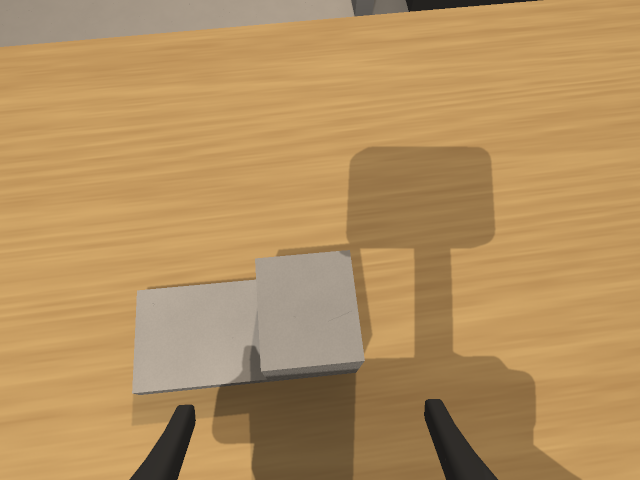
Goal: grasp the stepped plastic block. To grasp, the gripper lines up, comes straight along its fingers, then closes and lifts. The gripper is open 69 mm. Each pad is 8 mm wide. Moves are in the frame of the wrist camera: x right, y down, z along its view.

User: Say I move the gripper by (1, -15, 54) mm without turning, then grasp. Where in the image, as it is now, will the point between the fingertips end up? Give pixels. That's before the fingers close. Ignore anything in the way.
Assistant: (315, 328)

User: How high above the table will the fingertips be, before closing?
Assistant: 23 mm

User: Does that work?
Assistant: Yes
